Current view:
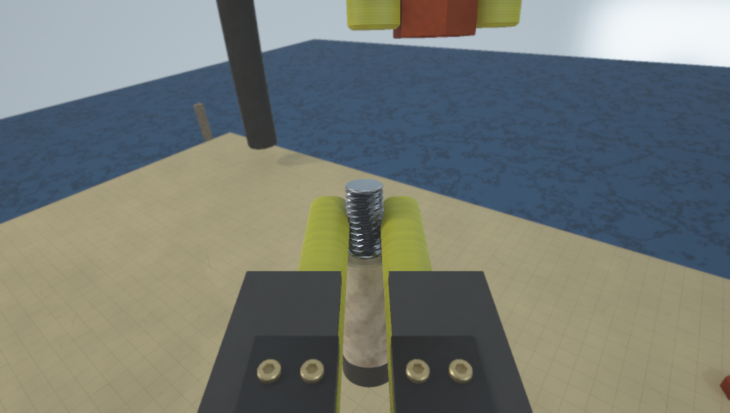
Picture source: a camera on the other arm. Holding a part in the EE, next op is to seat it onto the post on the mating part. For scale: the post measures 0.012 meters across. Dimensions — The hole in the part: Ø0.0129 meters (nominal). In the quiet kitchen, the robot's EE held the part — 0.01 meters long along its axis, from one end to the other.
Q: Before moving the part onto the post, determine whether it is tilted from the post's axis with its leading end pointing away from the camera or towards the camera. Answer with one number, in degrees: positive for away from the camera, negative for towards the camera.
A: 0

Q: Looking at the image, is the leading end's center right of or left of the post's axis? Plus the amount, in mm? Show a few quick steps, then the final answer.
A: Leading end at [432, 37], post at [363, 184]
Gap along the axis ≈ 40.4 mm
Pushed straight on, it lands at [427, 182]
Its miss has a component of 64.0 px right
Scale that way ≈ 3.31 px/mm
Offset = 64.0 / 3.31 = 19.3 mm
Final answer: Right, 19.3 mm
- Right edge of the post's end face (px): [382, 184]
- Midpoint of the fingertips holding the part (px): [435, 28]
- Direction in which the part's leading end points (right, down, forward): [0.03, 0.93, 0.38]
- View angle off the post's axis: 72 deg
